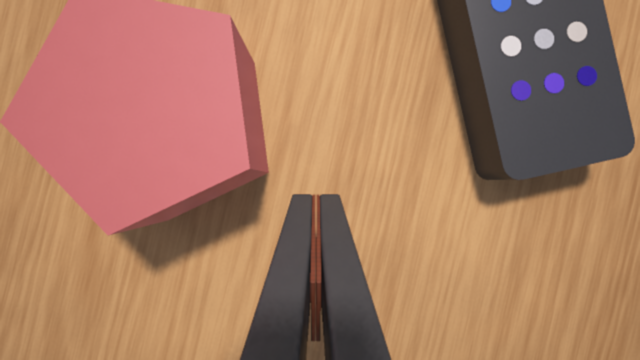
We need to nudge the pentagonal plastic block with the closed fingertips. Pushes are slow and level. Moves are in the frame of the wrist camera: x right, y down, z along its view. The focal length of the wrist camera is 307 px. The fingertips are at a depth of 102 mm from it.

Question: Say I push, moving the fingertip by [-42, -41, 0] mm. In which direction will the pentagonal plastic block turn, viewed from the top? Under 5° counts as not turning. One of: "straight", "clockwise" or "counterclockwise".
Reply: counterclockwise

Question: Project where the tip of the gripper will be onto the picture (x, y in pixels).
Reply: [189, 97]

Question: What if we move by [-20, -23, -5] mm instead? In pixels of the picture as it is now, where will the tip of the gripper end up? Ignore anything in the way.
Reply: [252, 151]
